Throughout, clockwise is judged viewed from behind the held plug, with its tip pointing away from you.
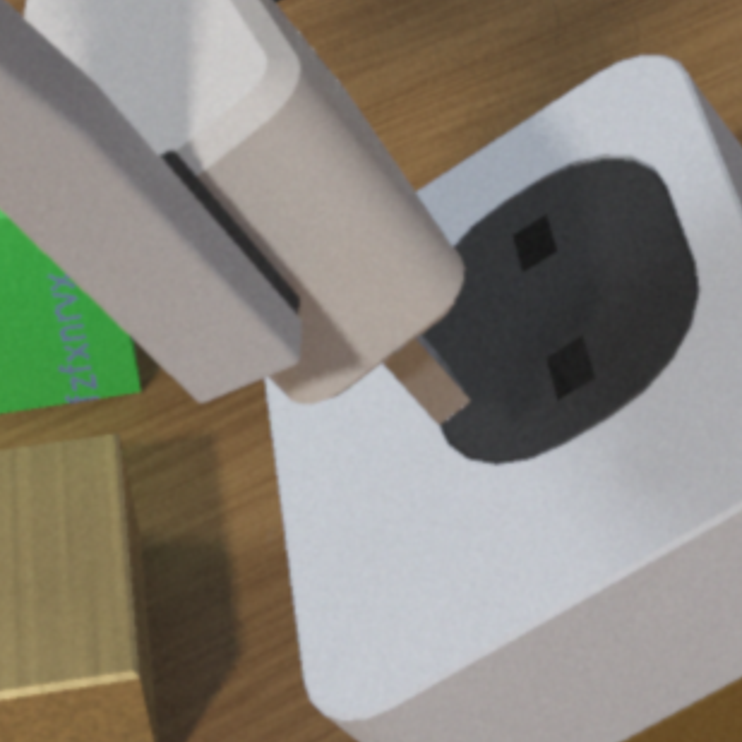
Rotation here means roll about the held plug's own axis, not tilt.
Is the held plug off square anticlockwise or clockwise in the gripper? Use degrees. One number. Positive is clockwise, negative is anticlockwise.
-22

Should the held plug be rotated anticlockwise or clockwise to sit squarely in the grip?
Clockwise
